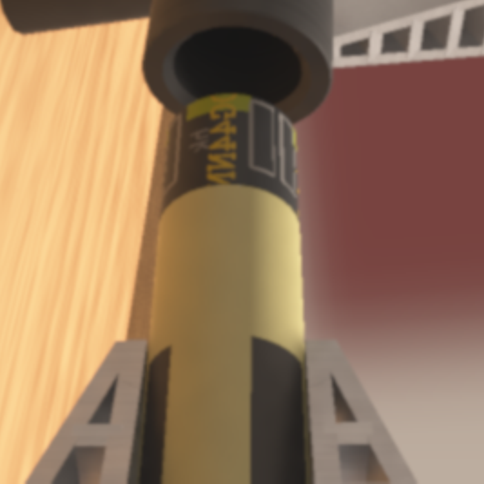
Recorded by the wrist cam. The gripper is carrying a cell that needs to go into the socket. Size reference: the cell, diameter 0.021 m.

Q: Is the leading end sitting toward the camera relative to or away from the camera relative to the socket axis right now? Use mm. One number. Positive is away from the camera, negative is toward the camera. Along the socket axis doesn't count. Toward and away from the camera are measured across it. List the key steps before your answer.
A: Leading end at (231, 138), socket at (236, 76)
Gap along the axis ≈ 11.6 mm
Pushed straight in, it lands at (236, 83)
Its miss has a component of 7.1 px away from the camera
Scale that way ≈ 3.79 px/mm
Offset = 7.1 / 3.79 = 1.9 mm
Answer: 1.9

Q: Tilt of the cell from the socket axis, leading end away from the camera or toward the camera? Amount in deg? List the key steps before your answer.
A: Leading end at (231, 138)
50 mm back along its center line: (224, 427)
If it were straight, that would be at (202, 445)
The difference has a component of 17.4 px toward the camera
At about 3.07 px/mm, that's 17.4 / 3.07 = 5.7 mm
Its back end leans asin(5.7 / 50) = 7° that way, so its leading end points away from the camera
Answer: away, 7°

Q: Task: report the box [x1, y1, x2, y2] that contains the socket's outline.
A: [172, 32, 301, 117]

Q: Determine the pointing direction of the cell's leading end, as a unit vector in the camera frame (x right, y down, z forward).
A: [-0.01, -0.65, 0.76]

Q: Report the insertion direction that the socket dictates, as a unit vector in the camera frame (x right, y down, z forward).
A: [0.05, -0.73, 0.68]

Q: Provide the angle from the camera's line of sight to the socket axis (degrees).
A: 50°

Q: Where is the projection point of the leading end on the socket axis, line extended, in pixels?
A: (231, 131)
